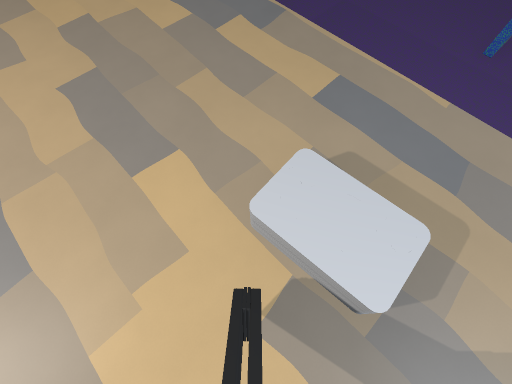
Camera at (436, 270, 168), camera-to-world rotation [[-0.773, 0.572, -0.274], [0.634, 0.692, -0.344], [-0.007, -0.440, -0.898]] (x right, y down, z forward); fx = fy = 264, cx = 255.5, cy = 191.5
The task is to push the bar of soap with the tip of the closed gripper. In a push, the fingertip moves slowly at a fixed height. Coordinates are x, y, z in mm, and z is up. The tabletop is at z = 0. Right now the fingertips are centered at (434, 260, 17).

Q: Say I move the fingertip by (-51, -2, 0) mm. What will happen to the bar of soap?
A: It slides along with almost no turn.
